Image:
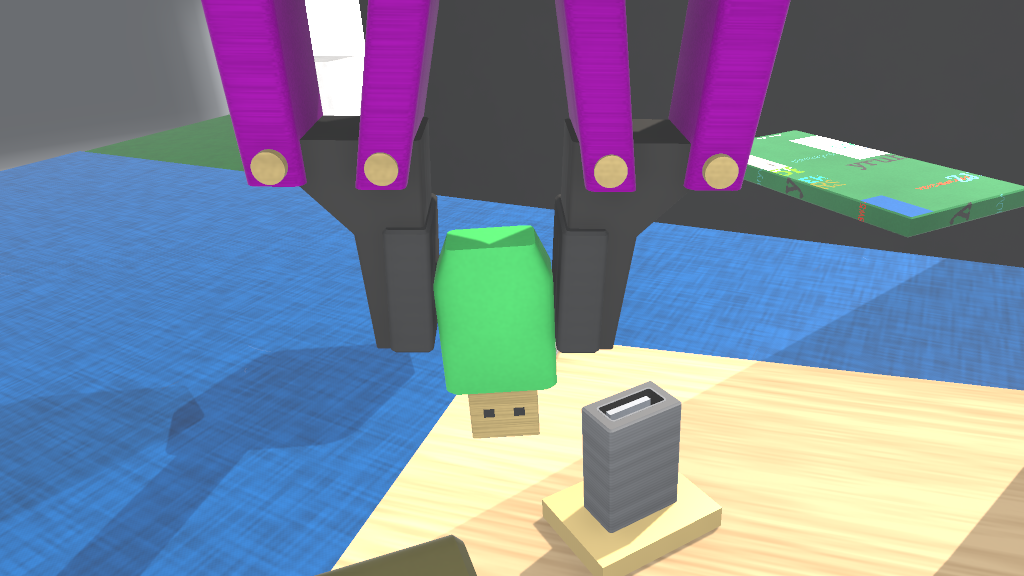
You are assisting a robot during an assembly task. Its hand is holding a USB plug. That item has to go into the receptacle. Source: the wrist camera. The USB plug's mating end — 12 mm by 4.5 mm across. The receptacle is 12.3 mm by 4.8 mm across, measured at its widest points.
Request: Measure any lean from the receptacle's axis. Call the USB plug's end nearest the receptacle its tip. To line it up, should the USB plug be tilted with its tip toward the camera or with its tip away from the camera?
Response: Tilt it 4° with its tip toward the camera.

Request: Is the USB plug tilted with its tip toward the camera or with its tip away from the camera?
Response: It's tilted 4° with its tip away from the camera.

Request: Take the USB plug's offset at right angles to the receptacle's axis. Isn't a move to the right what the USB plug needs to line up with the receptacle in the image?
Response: Yes

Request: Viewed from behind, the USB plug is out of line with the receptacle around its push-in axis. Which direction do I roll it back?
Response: Counterclockwise

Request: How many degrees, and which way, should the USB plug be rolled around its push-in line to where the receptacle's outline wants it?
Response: 28° counterclockwise.

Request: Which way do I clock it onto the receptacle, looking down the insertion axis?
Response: Counterclockwise

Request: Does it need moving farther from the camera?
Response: Yes.

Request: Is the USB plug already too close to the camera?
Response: Yes
